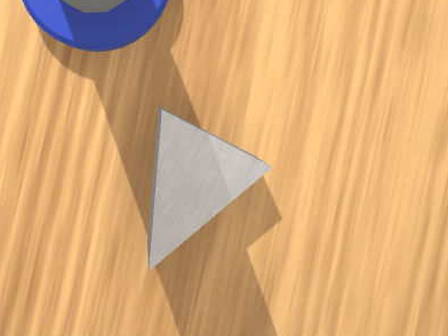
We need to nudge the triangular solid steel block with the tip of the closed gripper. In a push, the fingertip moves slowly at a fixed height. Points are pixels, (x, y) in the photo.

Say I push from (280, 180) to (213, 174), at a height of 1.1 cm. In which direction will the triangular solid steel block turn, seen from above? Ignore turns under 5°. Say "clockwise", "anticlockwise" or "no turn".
anticlockwise
